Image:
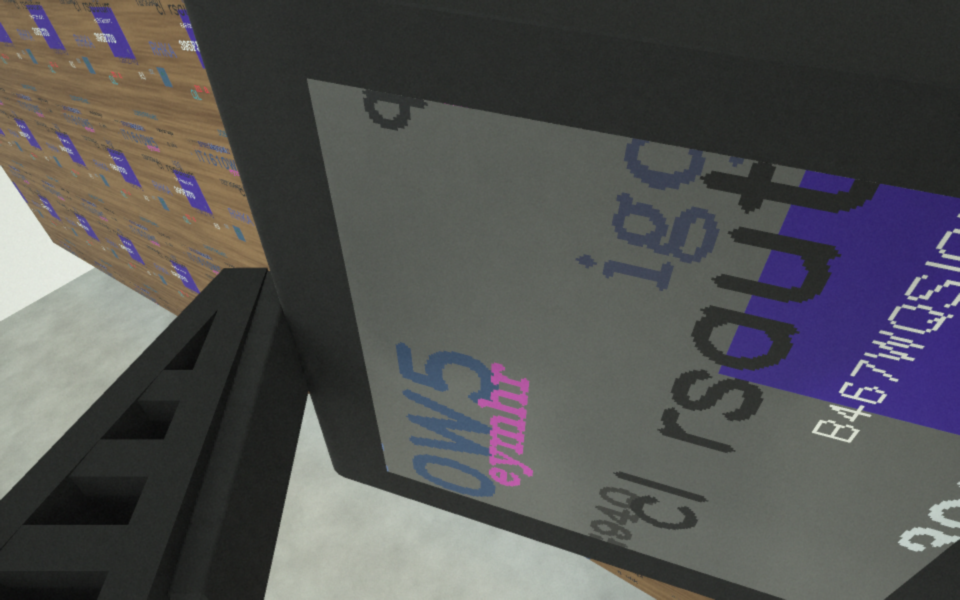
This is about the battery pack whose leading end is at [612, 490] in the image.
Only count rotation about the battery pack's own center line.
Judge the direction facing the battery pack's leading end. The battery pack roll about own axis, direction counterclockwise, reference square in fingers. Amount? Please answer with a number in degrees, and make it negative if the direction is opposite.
19

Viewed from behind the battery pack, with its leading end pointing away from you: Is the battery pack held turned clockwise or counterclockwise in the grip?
Clockwise

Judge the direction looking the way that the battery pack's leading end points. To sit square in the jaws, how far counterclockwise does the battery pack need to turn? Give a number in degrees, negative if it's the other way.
19

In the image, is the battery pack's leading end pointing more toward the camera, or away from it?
Away

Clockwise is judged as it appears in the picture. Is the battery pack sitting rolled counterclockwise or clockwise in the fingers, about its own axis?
Clockwise
